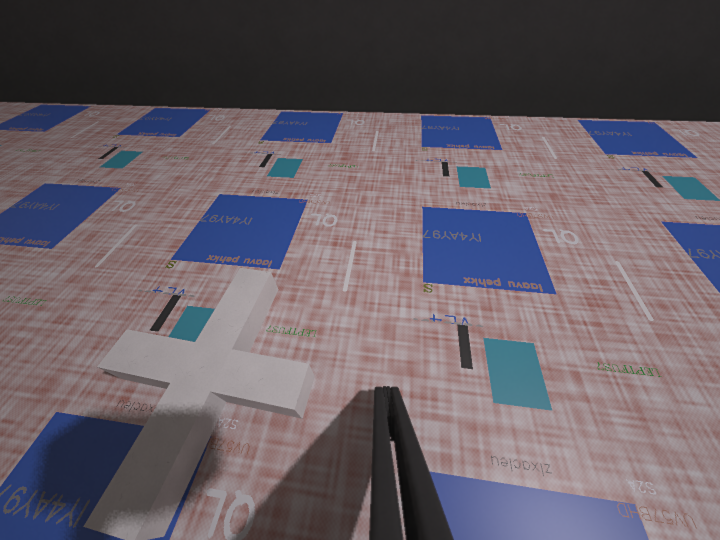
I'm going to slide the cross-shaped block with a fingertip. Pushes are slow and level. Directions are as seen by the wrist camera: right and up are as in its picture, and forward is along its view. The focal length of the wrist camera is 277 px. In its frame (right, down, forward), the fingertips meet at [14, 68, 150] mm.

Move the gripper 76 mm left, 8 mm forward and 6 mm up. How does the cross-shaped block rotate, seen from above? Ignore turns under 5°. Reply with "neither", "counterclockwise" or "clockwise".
neither

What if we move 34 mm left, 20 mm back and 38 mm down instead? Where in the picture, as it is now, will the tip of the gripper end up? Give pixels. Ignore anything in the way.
[317, 496]
